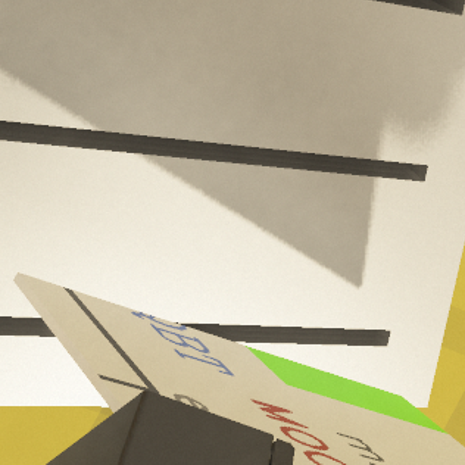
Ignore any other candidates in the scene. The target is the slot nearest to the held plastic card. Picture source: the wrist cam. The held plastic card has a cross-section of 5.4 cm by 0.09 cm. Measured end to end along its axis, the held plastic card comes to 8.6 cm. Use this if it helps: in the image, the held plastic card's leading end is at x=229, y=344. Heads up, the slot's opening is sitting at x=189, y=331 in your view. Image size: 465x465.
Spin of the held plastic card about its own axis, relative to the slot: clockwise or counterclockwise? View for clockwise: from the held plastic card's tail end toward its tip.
clockwise
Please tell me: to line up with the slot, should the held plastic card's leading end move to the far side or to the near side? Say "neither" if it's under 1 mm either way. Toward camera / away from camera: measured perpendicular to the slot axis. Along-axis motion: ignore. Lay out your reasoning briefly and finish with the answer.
Tip at x=229, y=344, slot at x=189, y=331
Gap along the axis ≈ 17.1 mm
Pushed straight in, it lands at x=202, y=285
Its miss has a component of 35.2 px to the near side
Scale that way ≈ 7.08 px/mm
Offset = 35.2 / 7.08 = 5.0 mm
=> far side
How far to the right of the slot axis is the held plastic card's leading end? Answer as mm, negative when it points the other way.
3.6
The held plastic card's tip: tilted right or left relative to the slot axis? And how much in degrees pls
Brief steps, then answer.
Tip at x=229, y=344
20 mm back along its center line: x=310, y=421
If it were straight, that would be at x=271, y=432
The difference has a component of 40.7 px right
At about 10.54 px/mm, that's 40.7 / 10.54 = 3.9 mm
Its tail end leans asin(3.9 / 20) = 11° that way, so its tip points left
=> left, 11°
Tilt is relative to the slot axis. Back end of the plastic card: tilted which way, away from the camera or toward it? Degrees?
Away from the camera, 4°
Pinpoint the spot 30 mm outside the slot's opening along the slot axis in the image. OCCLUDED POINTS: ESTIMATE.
x=239, y=454
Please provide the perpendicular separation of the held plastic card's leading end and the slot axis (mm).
6.2 mm
